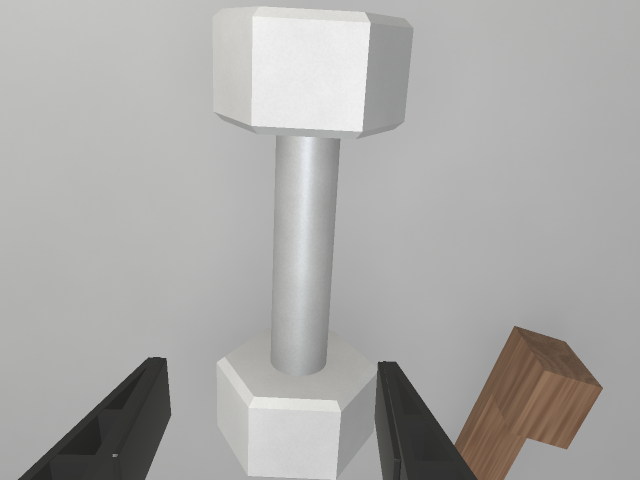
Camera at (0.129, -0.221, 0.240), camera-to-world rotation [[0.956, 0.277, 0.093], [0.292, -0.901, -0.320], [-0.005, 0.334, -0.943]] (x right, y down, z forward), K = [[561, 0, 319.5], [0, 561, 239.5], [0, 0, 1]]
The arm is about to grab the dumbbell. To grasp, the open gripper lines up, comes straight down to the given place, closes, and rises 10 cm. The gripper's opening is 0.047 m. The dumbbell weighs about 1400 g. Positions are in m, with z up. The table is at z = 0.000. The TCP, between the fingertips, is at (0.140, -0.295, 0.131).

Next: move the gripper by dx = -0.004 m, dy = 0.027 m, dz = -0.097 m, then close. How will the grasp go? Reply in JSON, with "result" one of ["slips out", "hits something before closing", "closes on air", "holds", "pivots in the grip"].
{"result": "slips out"}
